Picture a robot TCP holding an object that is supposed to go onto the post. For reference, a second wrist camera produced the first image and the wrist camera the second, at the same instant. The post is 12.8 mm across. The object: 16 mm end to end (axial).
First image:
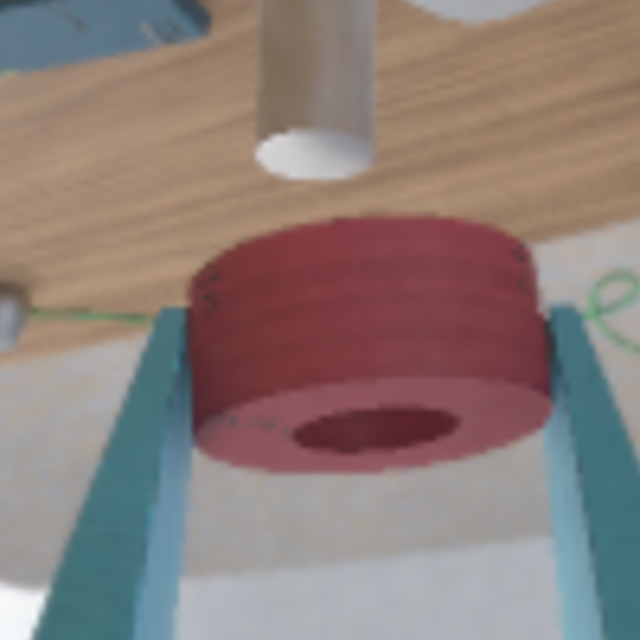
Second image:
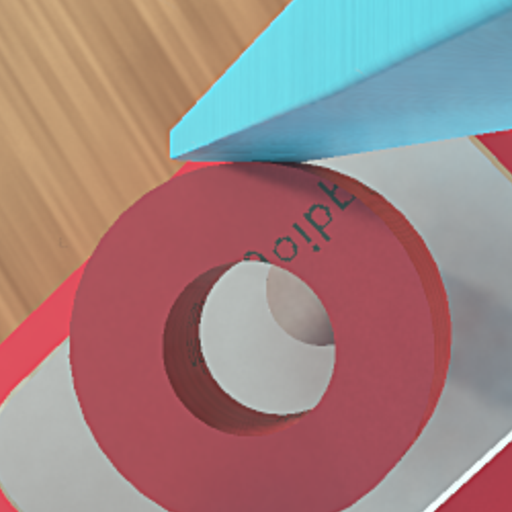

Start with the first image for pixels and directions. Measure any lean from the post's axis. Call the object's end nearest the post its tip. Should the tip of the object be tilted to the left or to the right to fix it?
The tip should be tilted to the right.

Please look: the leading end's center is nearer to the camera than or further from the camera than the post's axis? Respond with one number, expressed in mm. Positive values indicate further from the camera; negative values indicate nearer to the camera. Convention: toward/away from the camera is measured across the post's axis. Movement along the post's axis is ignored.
2

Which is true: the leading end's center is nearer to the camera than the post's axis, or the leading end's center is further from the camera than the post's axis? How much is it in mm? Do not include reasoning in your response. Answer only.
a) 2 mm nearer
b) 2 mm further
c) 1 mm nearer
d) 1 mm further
b

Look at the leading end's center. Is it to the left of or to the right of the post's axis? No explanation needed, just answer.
right

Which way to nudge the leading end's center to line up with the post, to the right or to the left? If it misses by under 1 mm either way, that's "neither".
left
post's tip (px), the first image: (315, 156)
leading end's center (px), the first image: (362, 282)
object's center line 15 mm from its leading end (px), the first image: (374, 420)
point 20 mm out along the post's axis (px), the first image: (314, 334)
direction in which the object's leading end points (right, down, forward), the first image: [-0.06, -0.90, 0.44]
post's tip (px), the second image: (321, 289)
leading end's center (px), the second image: (279, 333)
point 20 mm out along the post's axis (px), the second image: (289, 287)
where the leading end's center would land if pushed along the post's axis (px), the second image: (301, 331)
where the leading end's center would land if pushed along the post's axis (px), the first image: (361, 164)
